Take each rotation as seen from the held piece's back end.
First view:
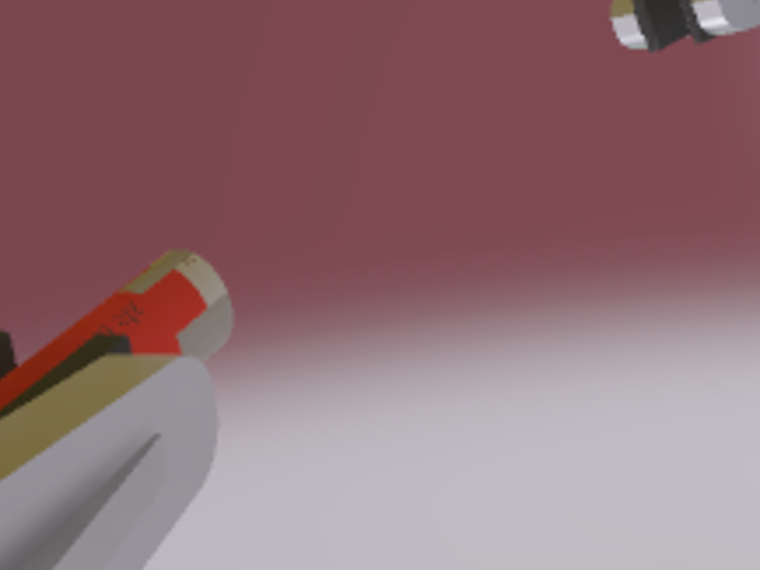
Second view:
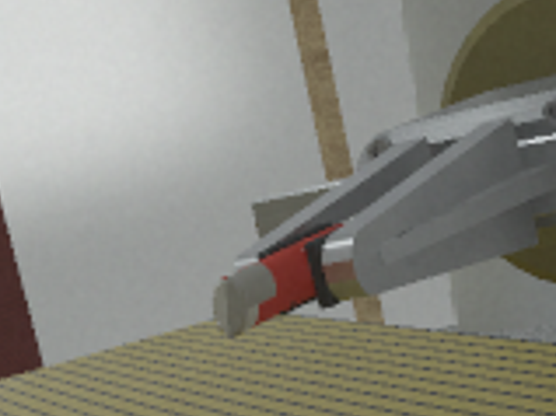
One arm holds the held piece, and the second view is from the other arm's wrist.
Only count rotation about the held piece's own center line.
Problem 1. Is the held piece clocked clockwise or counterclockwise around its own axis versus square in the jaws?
Counterclockwise
